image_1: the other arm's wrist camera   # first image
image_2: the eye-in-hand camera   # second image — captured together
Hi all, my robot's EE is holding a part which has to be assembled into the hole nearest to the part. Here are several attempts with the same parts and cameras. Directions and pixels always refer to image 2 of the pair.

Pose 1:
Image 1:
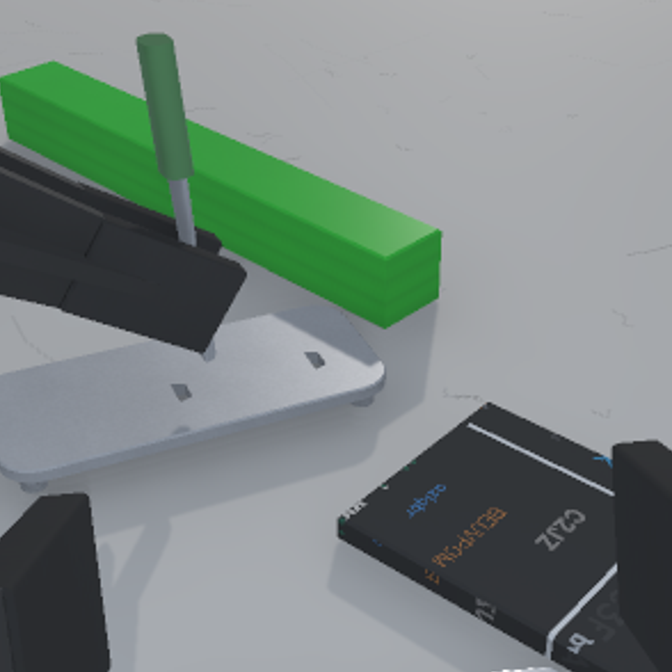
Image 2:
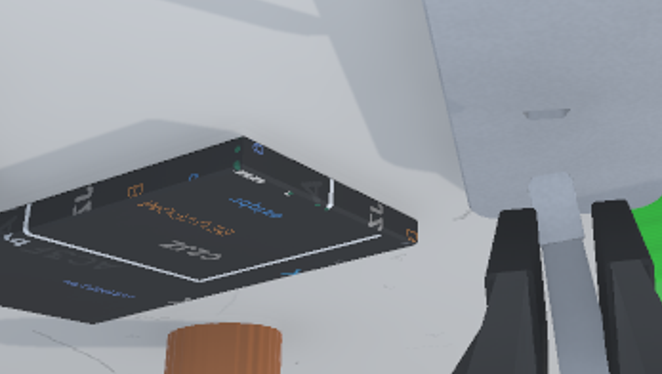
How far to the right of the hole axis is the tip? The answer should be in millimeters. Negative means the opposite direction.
0
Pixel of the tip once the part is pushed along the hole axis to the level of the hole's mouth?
(545, 132)
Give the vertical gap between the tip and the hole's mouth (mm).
7

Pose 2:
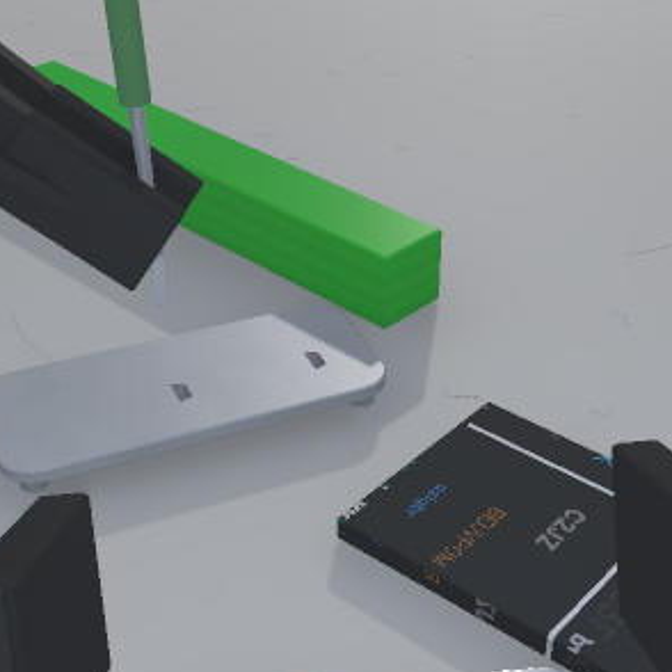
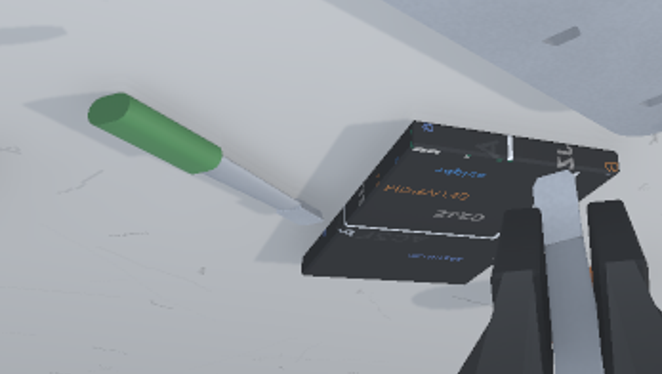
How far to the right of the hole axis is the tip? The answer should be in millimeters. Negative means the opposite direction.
-3
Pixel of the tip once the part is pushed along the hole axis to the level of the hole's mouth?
(542, 36)
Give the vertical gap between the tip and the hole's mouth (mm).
23

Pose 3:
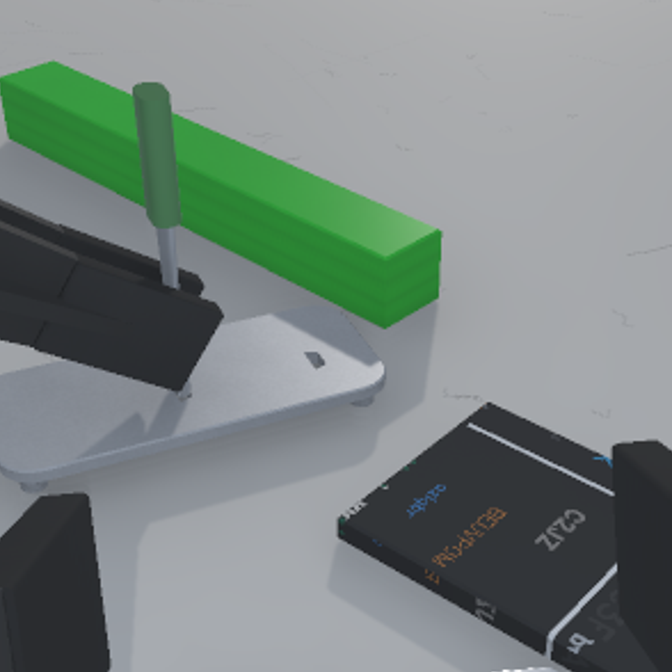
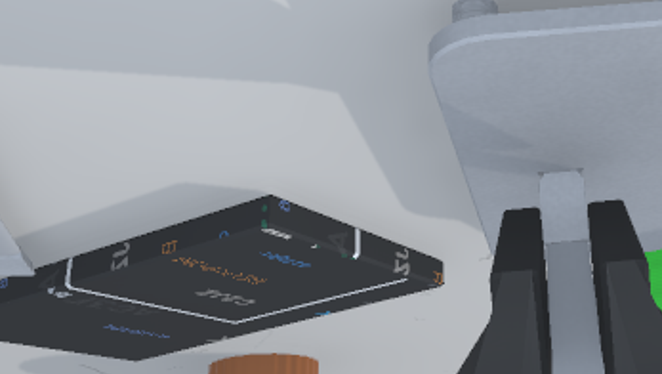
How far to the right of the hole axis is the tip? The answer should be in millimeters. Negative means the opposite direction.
0
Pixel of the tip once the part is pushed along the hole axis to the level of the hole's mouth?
(560, 173)
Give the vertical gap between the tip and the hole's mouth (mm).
0

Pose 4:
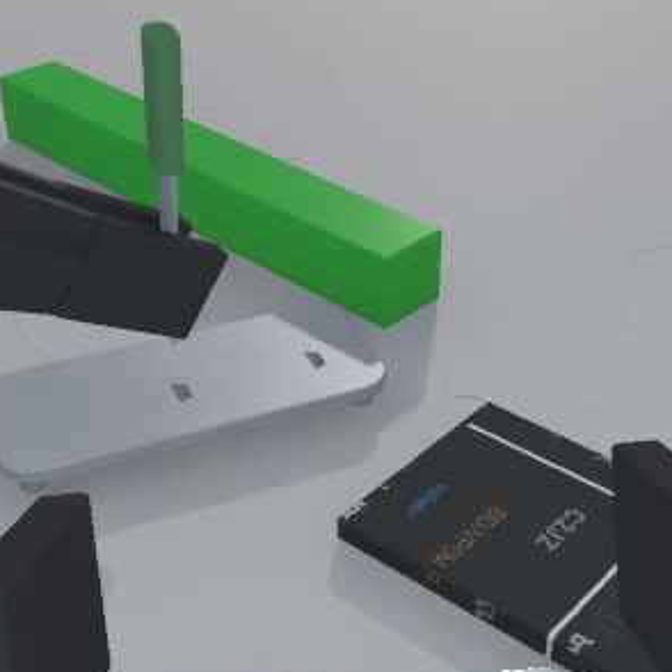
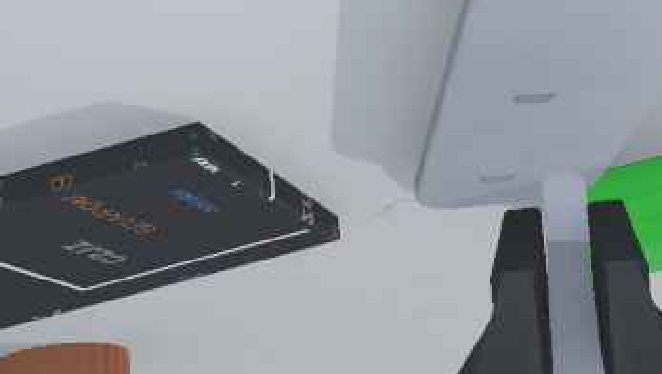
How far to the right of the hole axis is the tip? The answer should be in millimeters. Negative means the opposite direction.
1
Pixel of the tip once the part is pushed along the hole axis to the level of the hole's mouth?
(543, 98)
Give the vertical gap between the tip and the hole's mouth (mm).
12

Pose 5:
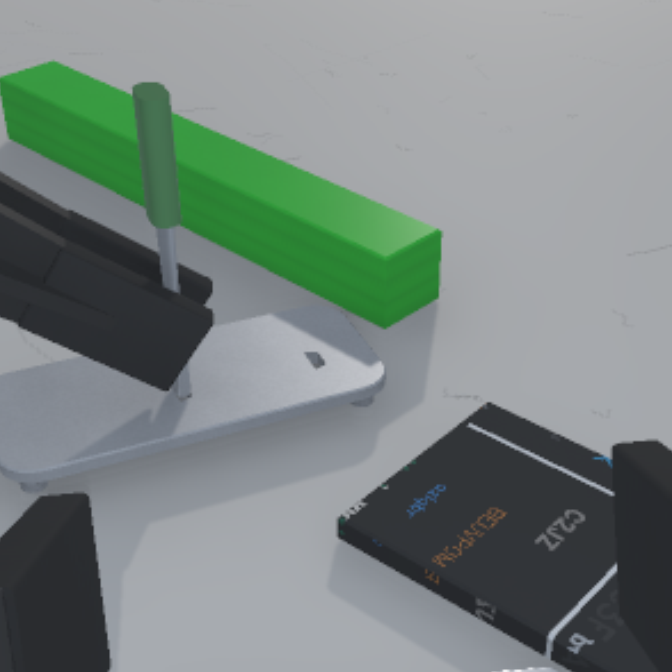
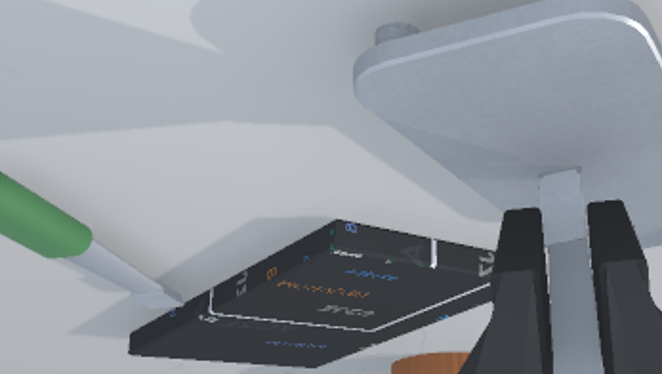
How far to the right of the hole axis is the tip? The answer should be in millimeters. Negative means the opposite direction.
0
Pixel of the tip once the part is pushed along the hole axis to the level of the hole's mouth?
(561, 173)
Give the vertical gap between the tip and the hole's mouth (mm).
0

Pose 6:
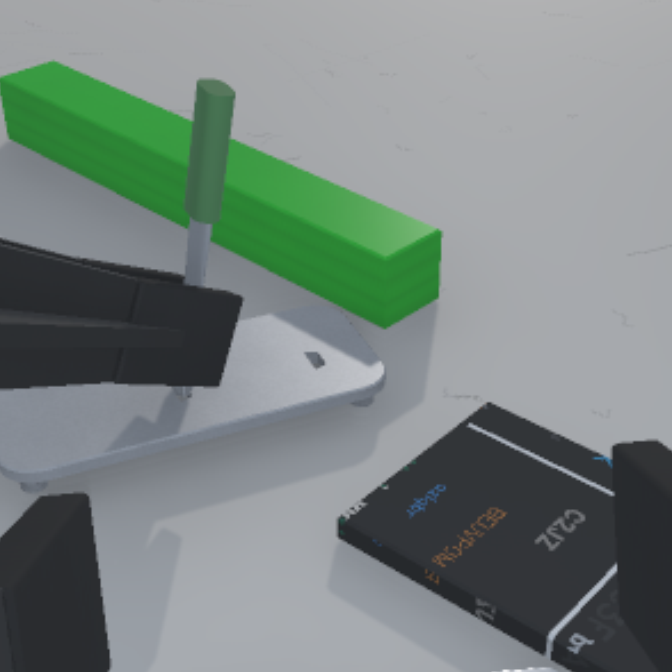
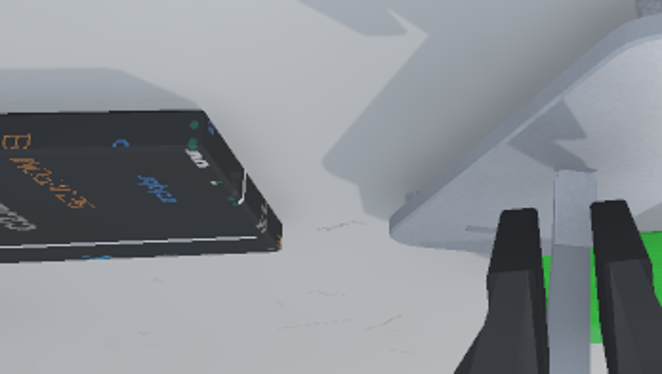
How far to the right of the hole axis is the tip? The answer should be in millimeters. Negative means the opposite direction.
0
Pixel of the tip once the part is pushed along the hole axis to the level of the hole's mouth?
(573, 170)
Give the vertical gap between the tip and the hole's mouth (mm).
0
